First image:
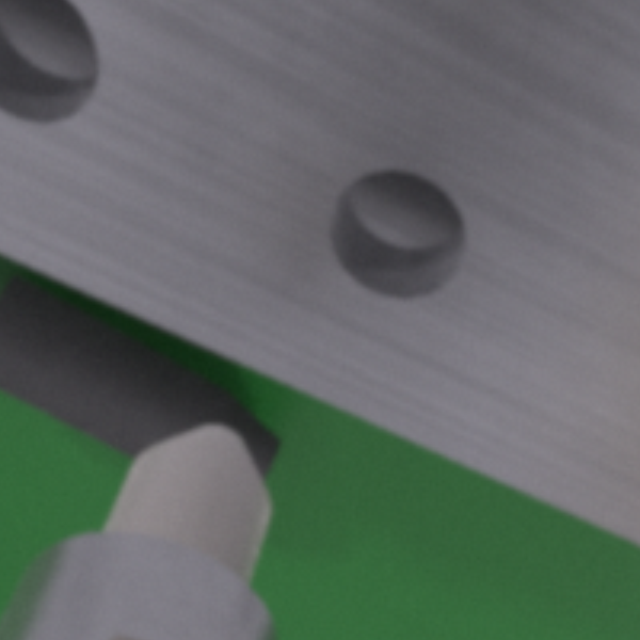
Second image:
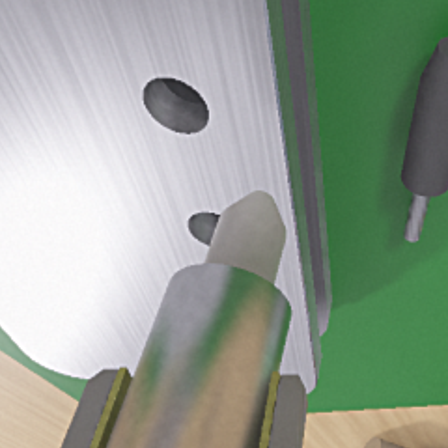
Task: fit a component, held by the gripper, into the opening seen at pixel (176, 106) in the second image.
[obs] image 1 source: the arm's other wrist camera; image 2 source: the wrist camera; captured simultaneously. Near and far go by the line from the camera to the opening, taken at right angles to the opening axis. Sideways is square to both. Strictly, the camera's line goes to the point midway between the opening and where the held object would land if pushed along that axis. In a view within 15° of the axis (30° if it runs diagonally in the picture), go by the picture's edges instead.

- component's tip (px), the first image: [218, 448]
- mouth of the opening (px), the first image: [397, 236]
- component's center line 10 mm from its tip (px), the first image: [184, 538]
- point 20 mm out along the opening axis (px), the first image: [356, 394]
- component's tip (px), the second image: [261, 200]
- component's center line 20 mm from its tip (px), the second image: [229, 309]
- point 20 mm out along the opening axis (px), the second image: [132, 200]
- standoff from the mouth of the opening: 12.0 mm
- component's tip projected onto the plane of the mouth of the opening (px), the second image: [277, 147]
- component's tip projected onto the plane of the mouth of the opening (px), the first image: [252, 357]

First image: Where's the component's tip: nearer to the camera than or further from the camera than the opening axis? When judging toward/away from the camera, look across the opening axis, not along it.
further

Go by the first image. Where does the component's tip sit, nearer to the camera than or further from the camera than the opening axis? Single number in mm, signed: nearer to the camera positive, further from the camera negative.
-14.0
